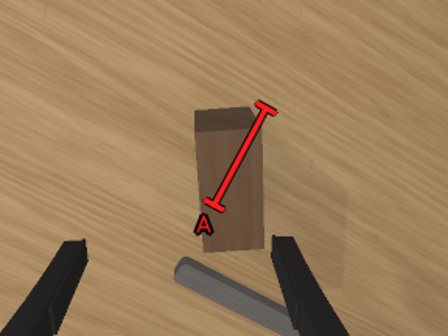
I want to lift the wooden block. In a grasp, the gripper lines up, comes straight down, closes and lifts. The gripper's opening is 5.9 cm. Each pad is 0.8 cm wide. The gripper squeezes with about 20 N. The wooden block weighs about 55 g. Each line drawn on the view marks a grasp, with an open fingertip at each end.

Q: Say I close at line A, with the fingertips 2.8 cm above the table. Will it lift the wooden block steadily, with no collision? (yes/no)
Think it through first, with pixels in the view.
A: Open fingertips: (214, 205) and (266, 108)
Way in: a finger hits the wooden block at (222, 223).
Answer: no
